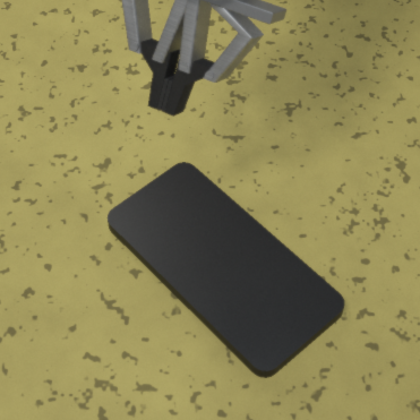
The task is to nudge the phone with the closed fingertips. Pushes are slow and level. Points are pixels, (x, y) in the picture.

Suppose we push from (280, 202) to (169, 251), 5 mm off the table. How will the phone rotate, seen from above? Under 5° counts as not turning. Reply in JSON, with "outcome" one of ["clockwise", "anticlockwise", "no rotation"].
{"outcome": "anticlockwise"}

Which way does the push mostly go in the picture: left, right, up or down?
left
